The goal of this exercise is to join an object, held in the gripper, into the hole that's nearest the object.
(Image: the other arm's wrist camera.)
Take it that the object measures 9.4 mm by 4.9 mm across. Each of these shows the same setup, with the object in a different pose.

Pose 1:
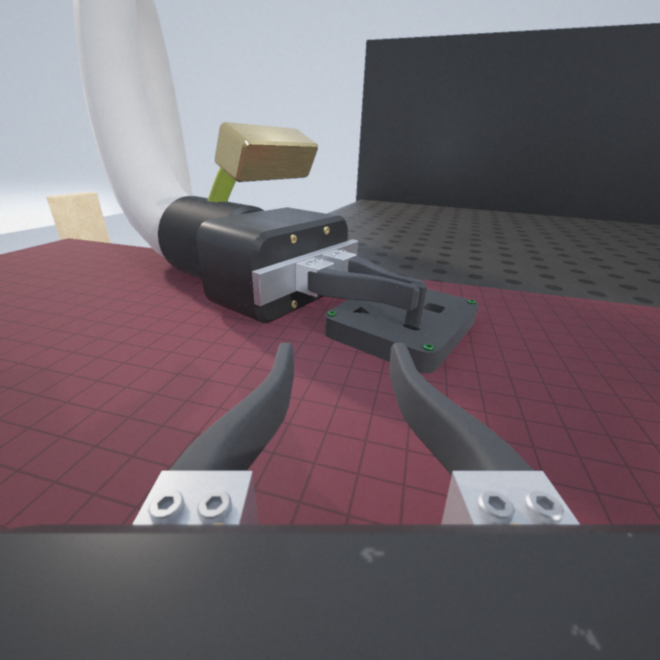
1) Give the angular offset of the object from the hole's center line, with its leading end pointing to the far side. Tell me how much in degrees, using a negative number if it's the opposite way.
0

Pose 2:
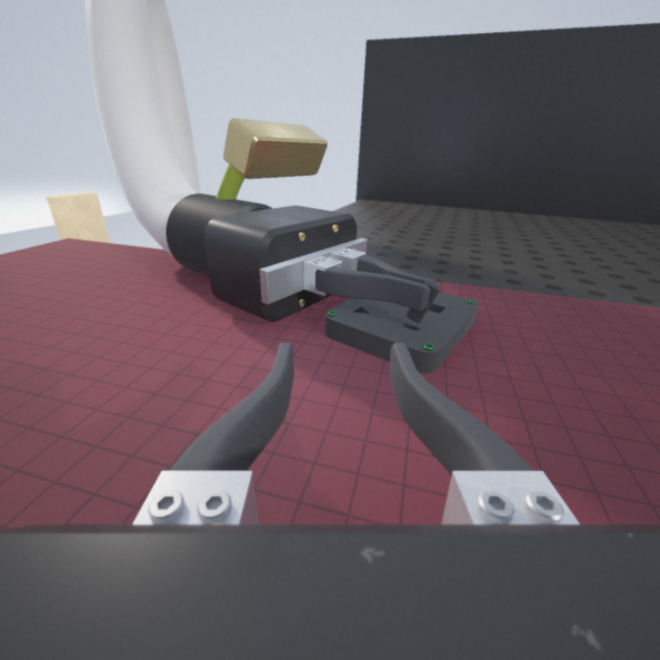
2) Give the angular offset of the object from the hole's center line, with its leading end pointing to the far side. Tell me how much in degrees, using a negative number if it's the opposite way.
8

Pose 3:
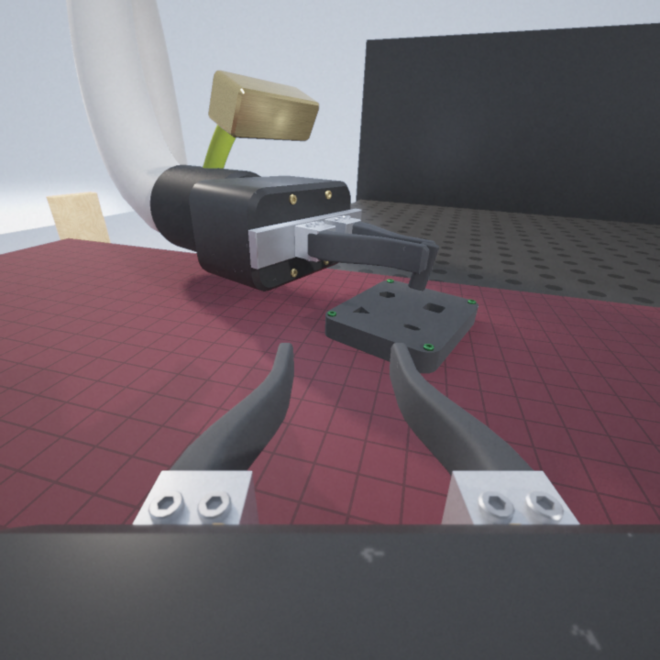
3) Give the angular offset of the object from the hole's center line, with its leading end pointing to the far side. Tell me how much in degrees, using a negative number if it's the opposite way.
1
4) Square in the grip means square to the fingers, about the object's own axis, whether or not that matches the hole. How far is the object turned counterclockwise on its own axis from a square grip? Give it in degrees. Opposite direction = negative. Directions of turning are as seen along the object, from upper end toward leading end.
22
